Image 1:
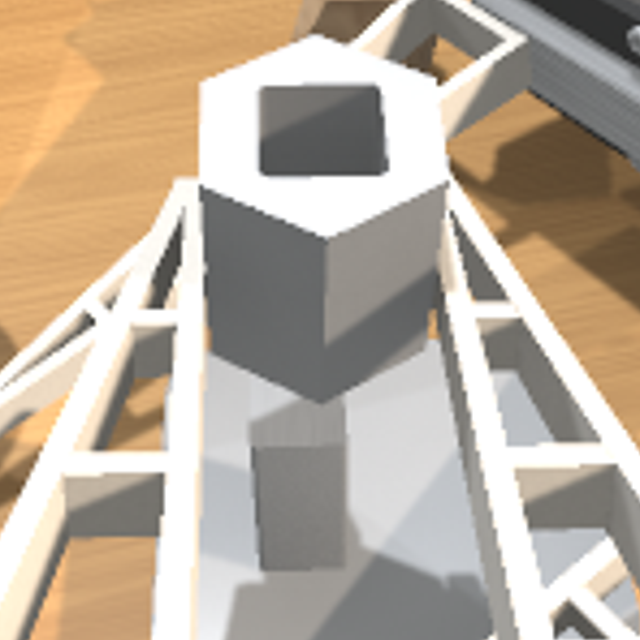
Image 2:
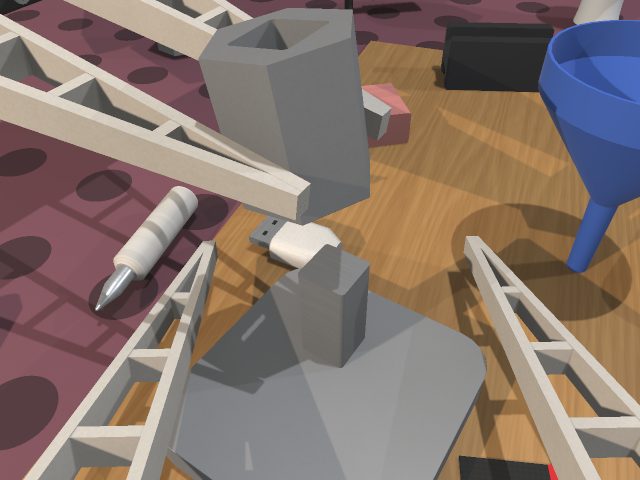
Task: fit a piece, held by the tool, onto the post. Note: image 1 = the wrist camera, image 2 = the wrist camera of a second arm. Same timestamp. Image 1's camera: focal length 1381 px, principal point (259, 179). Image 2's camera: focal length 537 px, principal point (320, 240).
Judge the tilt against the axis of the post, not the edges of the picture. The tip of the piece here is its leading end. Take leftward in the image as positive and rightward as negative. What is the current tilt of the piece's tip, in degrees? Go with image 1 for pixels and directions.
2°
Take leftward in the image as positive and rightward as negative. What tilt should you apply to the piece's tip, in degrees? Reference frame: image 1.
-2°
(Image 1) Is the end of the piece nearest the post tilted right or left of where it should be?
left
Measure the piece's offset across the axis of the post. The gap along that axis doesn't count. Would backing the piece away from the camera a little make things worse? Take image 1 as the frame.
No
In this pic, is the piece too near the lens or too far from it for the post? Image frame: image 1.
Too near
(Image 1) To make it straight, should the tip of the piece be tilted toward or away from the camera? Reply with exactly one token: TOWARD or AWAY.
TOWARD
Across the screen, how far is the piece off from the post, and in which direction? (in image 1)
3 mm to the right
